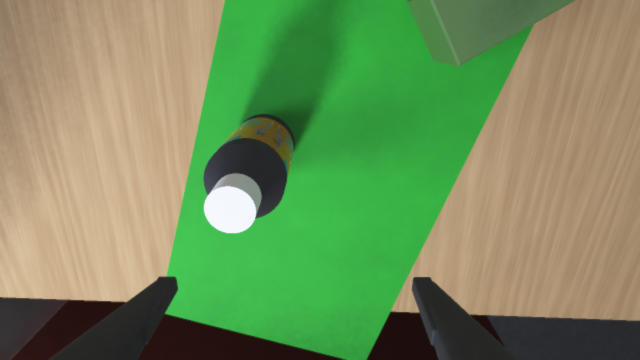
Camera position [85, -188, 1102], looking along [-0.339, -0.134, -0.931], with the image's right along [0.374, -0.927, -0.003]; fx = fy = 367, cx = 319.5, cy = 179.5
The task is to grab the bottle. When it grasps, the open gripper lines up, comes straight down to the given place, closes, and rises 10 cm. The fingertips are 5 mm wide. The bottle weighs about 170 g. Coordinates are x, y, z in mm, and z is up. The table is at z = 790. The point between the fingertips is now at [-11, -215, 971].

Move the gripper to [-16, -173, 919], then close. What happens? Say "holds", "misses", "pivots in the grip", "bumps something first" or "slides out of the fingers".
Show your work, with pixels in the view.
Open fingertips: [136, 207] and [318, 208]
Their height above the table: 129 mm
Way in: clear.
The fingers overlap it by 4 mm from their tips.
Width at the pads: 27 mm
Once gripped, the pads press on it head-on.
Weight: about 170 g
Center of mass: [254, 164], 2 mm horizontally from the middle of where it's gripped
The pads can hold that.
Answer: holds
